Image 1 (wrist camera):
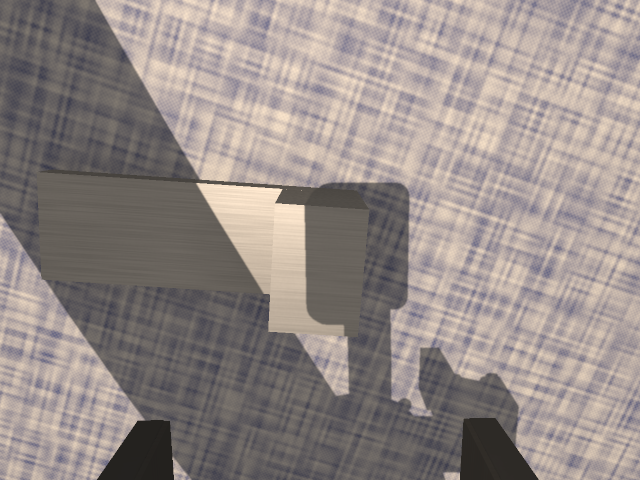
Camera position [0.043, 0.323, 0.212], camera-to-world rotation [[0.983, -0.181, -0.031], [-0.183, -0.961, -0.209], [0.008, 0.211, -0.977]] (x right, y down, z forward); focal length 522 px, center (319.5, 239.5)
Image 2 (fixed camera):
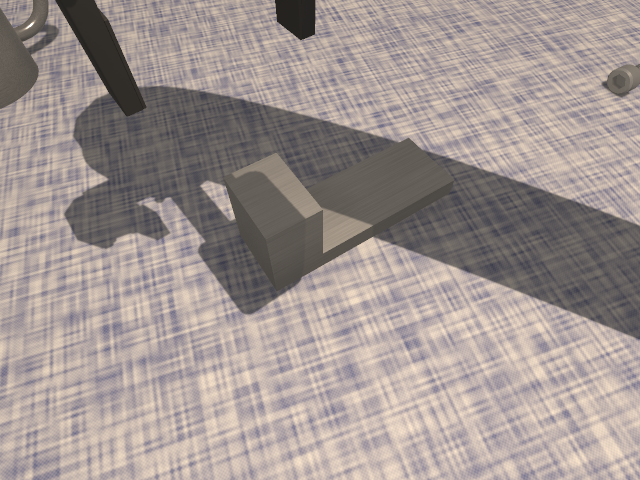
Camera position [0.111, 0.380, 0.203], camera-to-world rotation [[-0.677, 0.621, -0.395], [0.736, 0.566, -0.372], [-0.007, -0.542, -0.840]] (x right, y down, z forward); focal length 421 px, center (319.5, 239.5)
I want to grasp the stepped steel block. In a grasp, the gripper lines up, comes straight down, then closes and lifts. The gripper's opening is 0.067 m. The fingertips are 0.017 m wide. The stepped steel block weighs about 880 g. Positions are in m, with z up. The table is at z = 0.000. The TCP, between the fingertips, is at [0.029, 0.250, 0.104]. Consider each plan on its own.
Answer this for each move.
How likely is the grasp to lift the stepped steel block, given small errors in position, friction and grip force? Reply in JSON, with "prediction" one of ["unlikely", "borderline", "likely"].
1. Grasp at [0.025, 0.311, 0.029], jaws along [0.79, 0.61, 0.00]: {"prediction": "unlikely"}
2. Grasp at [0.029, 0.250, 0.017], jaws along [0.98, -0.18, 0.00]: {"prediction": "borderline"}
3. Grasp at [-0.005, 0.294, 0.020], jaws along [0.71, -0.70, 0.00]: {"prediction": "unlikely"}
